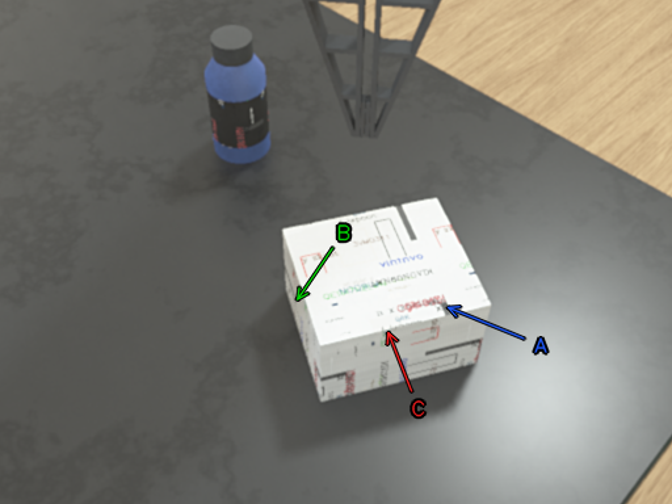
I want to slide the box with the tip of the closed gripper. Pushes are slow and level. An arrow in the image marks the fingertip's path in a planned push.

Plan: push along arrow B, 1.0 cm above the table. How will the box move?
It slides, and turns counterclockwise by about 25° (seen from above).
